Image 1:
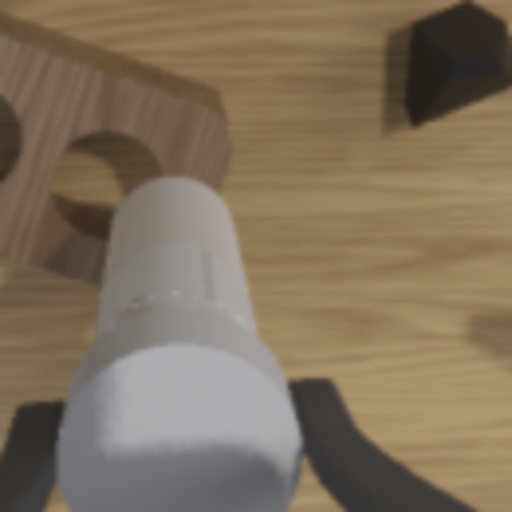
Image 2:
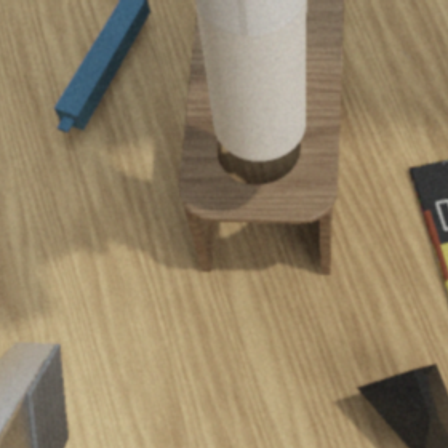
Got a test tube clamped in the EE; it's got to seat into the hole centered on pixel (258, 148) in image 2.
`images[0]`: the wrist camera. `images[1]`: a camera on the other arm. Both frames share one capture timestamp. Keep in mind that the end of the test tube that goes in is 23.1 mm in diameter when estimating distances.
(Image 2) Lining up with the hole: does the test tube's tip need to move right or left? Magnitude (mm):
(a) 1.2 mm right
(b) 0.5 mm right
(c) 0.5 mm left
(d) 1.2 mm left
d
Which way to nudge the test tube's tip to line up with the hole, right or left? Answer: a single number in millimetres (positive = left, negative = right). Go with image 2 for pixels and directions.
1.2
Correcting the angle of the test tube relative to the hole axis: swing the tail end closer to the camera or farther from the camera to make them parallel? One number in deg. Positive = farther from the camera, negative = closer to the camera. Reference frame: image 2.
-1
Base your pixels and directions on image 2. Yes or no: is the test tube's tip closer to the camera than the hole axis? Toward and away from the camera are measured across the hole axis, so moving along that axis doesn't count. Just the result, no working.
yes
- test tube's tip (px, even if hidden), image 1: (172, 235)
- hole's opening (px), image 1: (107, 186)
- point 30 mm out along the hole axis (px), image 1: (100, 229)
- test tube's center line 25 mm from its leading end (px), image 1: (174, 276)
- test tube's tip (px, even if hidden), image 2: (260, 124)
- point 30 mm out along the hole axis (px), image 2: (249, 81)
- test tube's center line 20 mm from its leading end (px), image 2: (256, 71)
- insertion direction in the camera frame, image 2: [0.03, 0.34, 0.94]
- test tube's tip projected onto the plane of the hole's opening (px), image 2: (267, 188)
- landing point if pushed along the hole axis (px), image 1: (170, 191)
